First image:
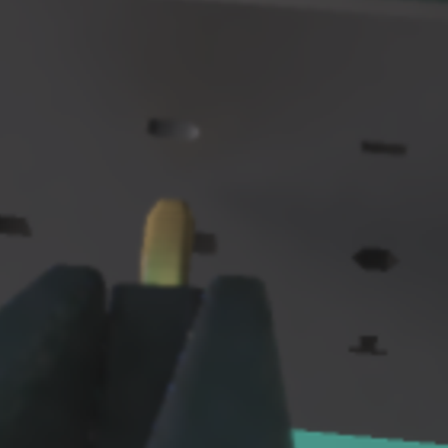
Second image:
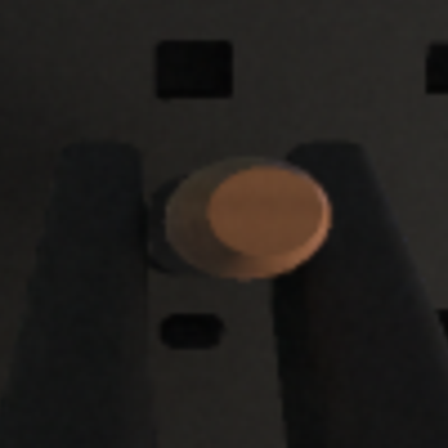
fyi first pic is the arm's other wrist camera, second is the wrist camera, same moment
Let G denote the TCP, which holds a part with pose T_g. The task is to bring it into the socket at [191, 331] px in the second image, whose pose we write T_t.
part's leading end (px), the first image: (173, 202)
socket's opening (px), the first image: (170, 129)
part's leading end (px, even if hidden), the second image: (196, 234)
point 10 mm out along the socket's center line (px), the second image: (205, 355)
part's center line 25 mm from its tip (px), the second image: (217, 227)
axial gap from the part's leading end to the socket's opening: 0.0032 m
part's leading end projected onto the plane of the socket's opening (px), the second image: (192, 228)
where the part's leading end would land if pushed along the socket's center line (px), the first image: (179, 178)
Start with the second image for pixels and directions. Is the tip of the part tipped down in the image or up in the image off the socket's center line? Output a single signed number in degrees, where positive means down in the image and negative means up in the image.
9
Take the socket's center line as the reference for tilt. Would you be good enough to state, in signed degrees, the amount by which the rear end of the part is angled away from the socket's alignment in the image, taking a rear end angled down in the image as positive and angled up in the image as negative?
-9°
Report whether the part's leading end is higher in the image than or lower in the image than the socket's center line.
higher
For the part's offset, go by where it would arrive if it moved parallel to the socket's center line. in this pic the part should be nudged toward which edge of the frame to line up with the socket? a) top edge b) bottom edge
b
